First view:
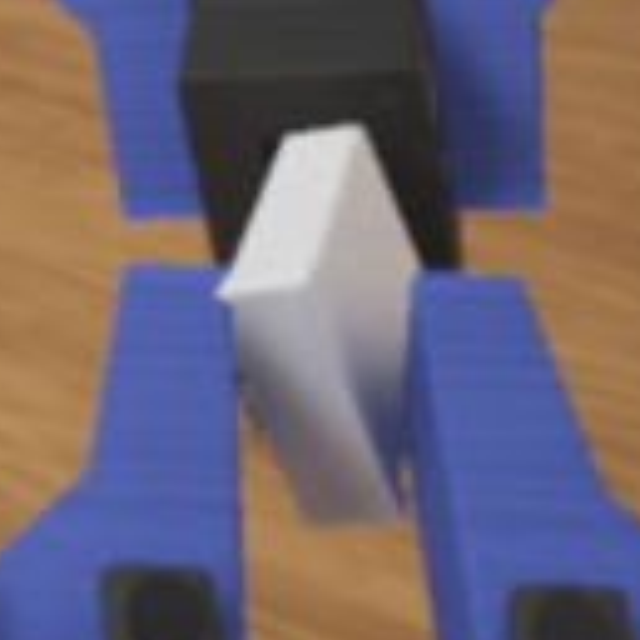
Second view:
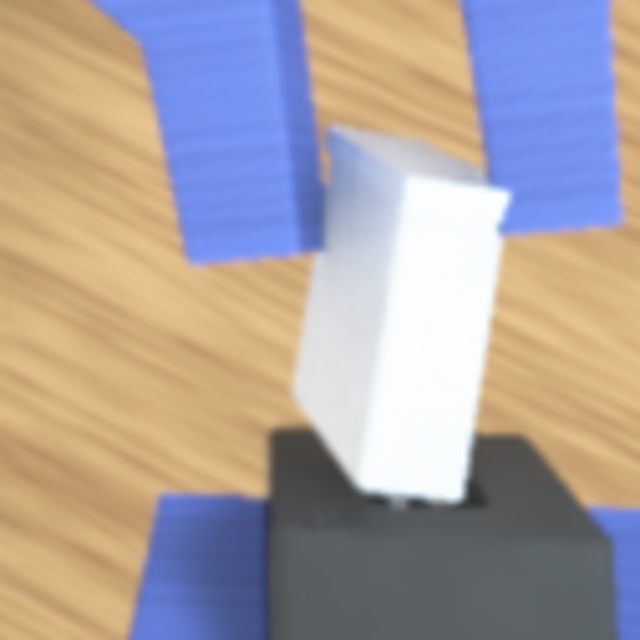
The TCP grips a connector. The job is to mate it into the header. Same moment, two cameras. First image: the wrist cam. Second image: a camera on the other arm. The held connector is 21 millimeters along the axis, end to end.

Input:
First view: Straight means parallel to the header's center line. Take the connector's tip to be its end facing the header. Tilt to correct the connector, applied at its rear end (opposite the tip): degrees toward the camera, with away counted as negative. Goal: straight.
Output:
-6°
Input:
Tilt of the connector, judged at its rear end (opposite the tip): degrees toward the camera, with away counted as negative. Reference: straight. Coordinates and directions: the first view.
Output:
6°
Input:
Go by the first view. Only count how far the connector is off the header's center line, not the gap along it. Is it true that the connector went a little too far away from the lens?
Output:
No
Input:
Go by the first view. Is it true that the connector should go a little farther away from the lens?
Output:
Yes
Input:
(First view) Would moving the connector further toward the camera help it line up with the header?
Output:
No
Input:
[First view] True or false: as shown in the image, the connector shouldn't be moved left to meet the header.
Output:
False
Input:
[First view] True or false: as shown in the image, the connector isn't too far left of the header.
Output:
True
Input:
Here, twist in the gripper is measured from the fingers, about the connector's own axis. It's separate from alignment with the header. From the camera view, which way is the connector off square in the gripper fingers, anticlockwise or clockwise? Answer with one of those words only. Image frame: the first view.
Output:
anticlockwise
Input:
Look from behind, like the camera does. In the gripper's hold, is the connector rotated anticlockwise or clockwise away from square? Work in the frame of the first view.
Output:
It's rotated anticlockwise by 24 degrees.
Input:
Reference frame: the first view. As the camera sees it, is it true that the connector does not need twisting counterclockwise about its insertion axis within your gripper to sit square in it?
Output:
Yes
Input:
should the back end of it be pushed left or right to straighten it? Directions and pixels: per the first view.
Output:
right
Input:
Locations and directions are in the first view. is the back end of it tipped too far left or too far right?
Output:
left
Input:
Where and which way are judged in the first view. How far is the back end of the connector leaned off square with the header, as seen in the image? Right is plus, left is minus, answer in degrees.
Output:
-11°
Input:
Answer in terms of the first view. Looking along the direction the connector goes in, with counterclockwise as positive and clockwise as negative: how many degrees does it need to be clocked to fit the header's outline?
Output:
-14°
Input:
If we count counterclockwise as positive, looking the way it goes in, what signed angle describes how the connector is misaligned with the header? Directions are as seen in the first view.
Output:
14°
